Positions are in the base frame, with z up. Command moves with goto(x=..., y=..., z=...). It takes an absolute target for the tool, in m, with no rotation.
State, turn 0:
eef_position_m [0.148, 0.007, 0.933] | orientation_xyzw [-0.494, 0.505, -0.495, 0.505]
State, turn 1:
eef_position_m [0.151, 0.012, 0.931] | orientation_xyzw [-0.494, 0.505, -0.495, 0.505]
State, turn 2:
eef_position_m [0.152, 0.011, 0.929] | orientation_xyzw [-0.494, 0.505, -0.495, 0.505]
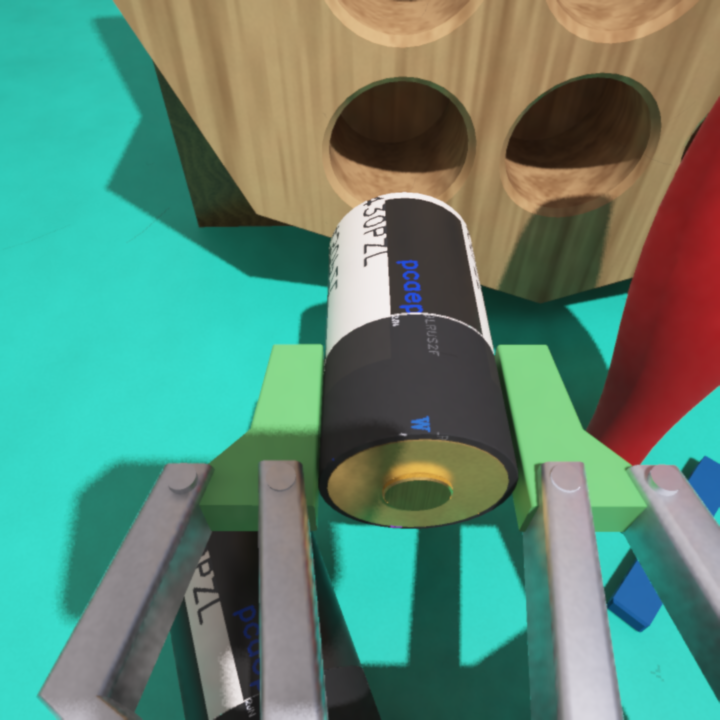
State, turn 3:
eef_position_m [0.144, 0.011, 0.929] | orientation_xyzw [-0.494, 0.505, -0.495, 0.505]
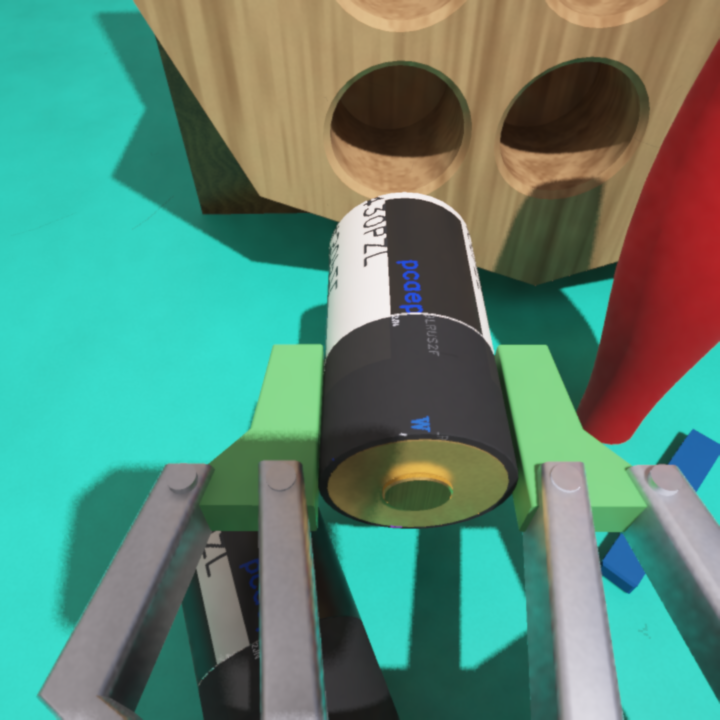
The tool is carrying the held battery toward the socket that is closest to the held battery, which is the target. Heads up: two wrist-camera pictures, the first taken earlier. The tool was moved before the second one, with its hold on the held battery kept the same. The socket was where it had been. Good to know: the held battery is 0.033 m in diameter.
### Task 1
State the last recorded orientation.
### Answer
[-0.494, 0.505, -0.495, 0.505]
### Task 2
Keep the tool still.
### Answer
goto(x=0.144, y=0.011, z=0.929)
